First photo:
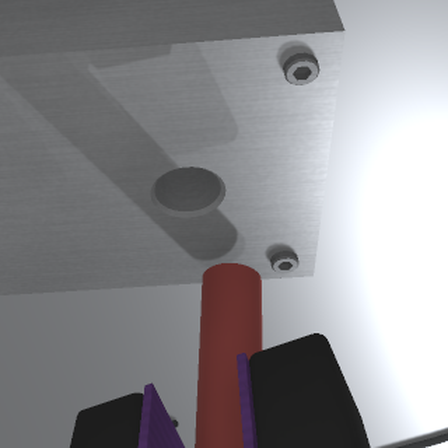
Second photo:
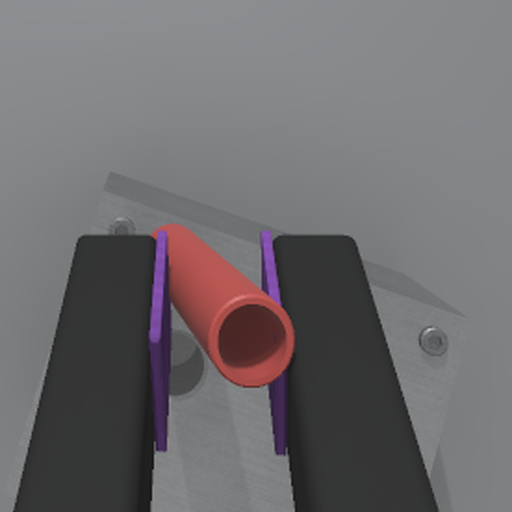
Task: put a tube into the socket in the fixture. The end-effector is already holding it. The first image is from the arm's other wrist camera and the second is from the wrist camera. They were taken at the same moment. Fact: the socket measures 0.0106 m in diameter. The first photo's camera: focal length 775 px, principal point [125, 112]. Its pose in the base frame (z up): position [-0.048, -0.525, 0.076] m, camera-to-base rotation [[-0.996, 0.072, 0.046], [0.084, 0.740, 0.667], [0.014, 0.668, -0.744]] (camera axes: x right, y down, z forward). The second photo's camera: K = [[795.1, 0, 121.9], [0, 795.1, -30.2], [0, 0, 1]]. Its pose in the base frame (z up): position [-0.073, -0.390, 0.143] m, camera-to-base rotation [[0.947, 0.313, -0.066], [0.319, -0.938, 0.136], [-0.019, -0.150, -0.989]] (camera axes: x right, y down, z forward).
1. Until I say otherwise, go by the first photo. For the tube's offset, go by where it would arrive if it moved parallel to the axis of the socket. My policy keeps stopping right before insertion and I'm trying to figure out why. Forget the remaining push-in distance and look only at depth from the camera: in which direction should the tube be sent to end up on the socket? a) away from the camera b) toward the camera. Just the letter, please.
b
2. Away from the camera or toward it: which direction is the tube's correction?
Toward the camera.
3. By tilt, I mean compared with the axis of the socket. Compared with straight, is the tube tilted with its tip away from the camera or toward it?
It's tilted with its tip toward the camera.
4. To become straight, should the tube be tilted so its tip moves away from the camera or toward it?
It should be tilted so its tip moves away from the camera.
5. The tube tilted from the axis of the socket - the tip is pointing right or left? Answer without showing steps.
Right
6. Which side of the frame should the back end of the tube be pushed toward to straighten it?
Right
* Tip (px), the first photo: [231, 279]
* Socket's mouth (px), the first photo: [188, 193]
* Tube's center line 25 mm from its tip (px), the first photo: [229, 424]
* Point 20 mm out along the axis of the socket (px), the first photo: [198, 300]
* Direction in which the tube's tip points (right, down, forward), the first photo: [0.11, -0.71, 0.70]
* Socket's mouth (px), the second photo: [174, 365]
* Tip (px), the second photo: [172, 253]
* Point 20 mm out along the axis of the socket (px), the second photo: [180, 410]
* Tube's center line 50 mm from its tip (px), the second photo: [250, 338]
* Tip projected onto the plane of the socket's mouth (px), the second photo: [171, 249]
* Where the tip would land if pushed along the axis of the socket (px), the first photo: [229, 261]
